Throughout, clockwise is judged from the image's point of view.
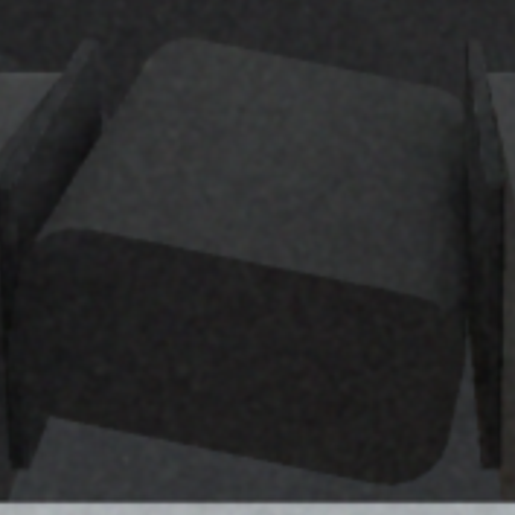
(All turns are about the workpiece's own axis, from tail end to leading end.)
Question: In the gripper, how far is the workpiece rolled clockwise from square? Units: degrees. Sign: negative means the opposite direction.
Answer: 11
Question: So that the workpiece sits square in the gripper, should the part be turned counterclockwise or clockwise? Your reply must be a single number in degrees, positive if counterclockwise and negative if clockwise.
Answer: 11
